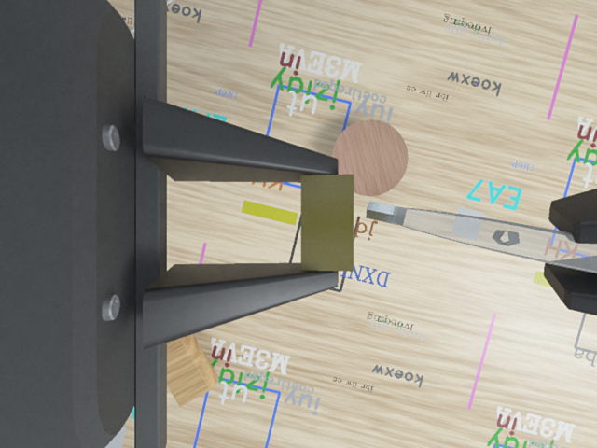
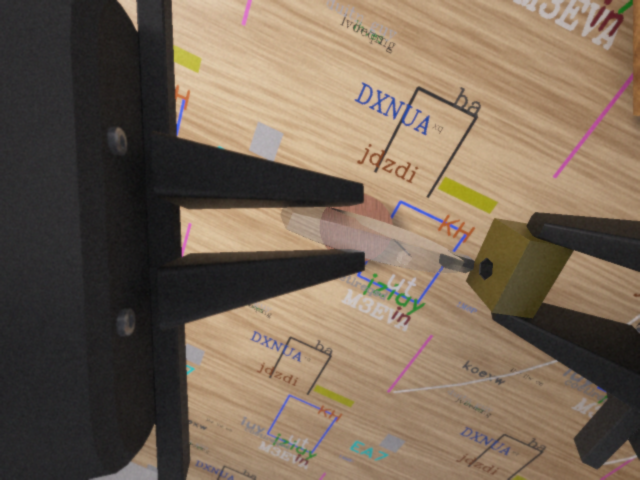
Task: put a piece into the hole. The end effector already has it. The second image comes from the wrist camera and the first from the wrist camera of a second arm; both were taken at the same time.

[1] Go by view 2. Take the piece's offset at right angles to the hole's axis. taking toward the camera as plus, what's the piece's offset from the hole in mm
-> -3 mm
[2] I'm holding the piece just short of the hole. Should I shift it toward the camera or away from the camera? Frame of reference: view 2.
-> I should shift it toward the camera.
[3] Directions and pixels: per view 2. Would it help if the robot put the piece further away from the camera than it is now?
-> No
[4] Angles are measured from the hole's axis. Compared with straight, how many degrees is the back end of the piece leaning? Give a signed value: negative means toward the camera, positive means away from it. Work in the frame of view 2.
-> -20°
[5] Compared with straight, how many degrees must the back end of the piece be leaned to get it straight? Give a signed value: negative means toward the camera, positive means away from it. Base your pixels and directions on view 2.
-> +20°
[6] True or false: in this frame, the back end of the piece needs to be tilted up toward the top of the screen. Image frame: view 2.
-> False
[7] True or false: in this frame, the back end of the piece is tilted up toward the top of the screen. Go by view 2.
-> True
